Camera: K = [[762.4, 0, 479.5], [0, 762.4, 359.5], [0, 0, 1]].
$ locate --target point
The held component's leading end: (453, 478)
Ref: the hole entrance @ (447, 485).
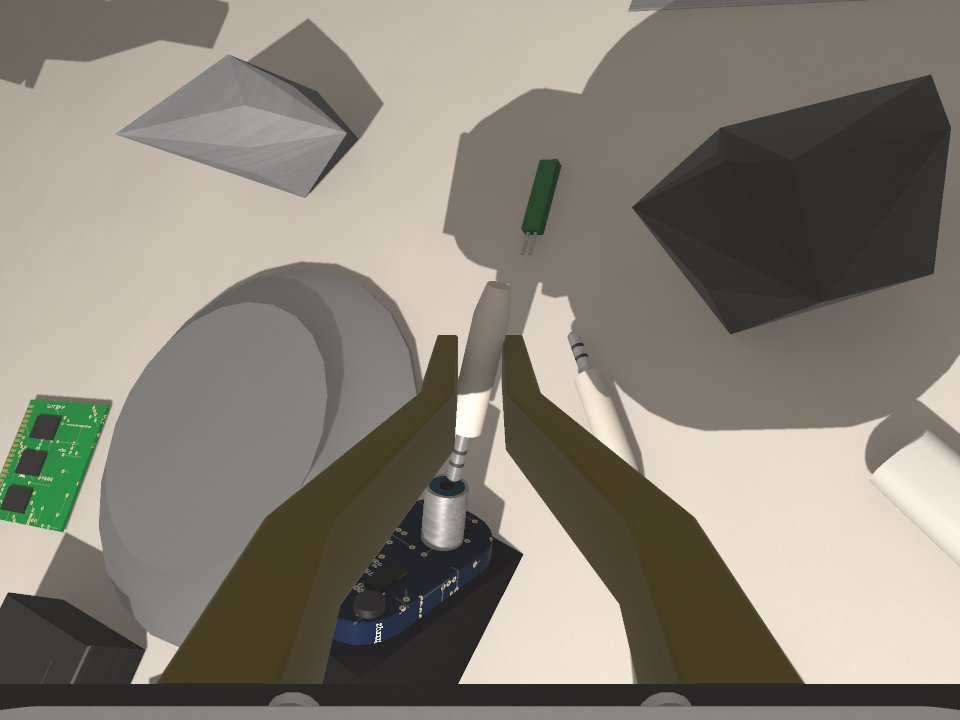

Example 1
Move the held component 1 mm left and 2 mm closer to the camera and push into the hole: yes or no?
No. Tilt the held component's tail end 7 degrees left, pivoting on its leading end. Then make that move, and push it straight in.
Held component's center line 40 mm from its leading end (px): (489, 326)
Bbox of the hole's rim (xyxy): [439, 481, 455, 490]
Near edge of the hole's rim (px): (446, 490)
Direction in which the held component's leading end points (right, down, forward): [-0.21, 0.89, 0.39]
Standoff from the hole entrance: 1 mm
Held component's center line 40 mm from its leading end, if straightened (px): (468, 322)
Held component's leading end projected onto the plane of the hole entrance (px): (452, 482)
